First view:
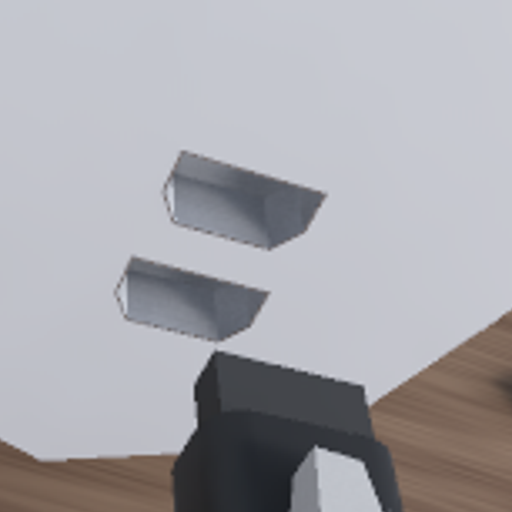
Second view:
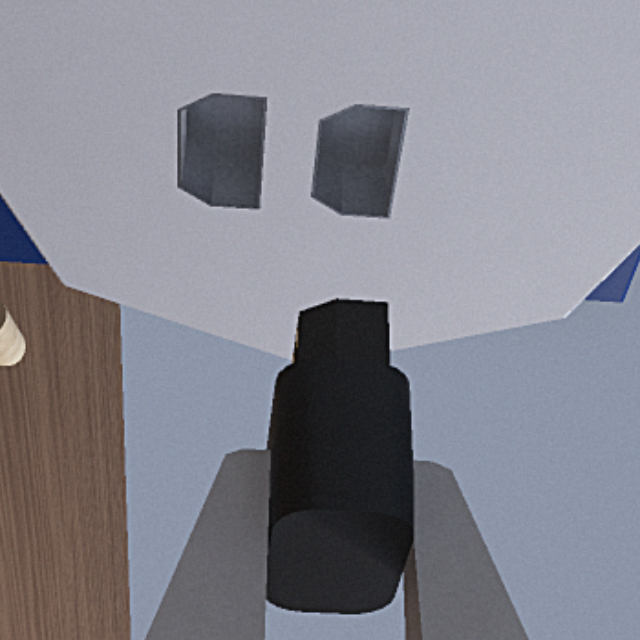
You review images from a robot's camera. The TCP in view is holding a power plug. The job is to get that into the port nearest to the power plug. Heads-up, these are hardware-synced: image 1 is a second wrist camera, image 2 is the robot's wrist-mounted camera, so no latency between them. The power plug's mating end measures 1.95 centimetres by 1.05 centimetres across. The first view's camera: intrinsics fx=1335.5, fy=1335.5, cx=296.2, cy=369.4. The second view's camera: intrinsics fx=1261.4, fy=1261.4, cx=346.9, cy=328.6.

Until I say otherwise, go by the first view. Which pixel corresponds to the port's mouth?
x=238, y=205

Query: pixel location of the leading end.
x=271, y=395

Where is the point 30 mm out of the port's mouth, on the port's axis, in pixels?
x=256, y=367

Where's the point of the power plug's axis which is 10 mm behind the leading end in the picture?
x=281, y=459

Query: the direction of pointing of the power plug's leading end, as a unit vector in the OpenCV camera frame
[-0.12, -0.72, 0.68]

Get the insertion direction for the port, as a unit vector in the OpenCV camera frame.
[-0.10, -0.72, 0.68]

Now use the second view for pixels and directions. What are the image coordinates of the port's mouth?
x=357, y=162

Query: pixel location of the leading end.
x=335, y=347

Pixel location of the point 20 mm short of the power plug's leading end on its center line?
x=335, y=482

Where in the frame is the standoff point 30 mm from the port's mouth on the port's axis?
x=358, y=325

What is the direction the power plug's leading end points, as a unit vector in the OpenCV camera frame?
[-0.01, -0.78, 0.63]

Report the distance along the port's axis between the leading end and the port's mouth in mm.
31.3 mm

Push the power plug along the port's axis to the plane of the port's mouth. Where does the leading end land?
x=336, y=177

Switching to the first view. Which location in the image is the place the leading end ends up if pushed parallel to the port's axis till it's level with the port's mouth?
x=252, y=225

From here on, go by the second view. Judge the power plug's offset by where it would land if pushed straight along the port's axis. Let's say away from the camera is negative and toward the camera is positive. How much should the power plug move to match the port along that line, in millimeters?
+2.8 mm

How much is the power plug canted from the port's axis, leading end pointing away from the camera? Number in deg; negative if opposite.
-1

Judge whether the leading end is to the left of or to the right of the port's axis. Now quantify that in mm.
2.9 mm left
